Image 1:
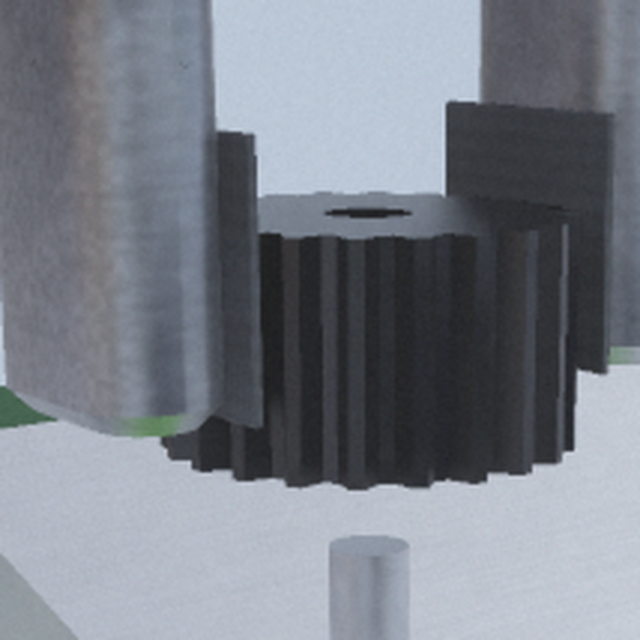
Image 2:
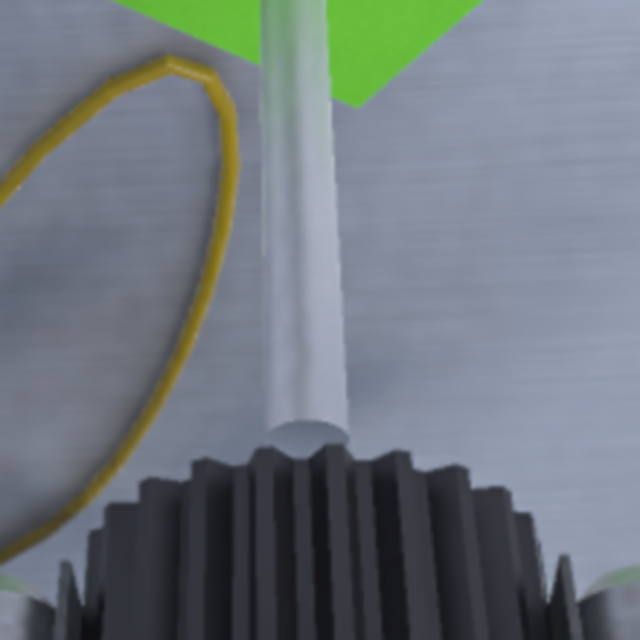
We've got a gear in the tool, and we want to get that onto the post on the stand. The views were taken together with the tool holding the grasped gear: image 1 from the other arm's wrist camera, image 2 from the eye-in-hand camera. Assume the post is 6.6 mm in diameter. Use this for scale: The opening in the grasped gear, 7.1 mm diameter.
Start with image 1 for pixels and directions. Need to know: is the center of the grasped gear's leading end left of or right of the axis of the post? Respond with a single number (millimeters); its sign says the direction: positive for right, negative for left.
0.0
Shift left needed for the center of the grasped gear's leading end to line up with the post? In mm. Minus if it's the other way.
0.0
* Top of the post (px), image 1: [368, 545]
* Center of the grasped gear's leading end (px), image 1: [368, 441]
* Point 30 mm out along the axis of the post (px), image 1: [366, 173]
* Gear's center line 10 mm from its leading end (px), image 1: [368, 318]
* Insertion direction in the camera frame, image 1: [0.00, 0.96, 0.29]
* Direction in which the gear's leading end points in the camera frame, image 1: [0.00, 0.96, 0.29]
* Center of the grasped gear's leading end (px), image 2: [312, 552]
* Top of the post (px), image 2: [306, 440]
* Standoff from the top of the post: 8.6 mm
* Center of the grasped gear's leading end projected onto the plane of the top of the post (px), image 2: [308, 439]
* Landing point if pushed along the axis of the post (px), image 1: [369, 544]
